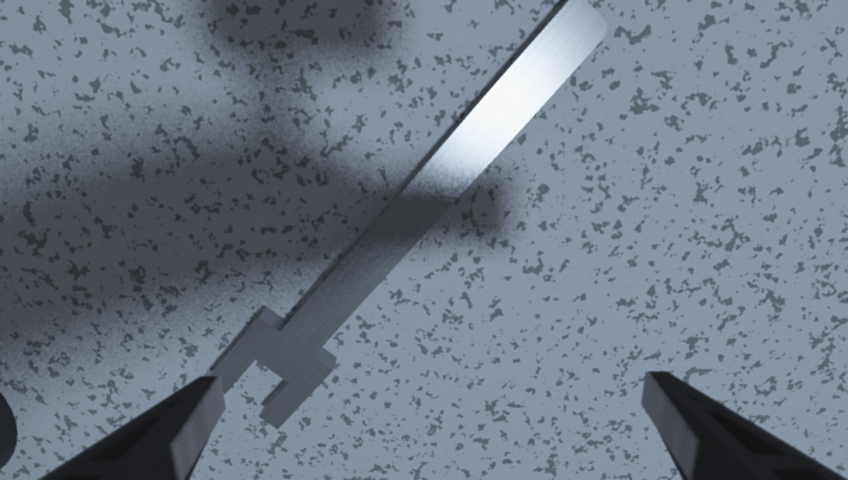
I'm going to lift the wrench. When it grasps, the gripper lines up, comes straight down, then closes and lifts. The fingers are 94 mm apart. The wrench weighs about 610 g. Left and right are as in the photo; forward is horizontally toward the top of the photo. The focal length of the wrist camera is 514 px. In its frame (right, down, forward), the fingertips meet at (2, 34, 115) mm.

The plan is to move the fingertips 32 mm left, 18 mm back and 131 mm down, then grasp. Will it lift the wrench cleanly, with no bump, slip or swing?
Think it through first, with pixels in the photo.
Open fingertips: (265, 261) and (461, 258)
Their height above the table: 15 mm
Way in: clear.
Between the pads: nothing. They close 2 mm short of it.
Answer: No

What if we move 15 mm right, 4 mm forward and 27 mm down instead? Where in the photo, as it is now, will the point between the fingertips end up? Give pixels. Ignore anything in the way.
(486, 317)

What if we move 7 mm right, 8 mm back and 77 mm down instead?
(447, 284)
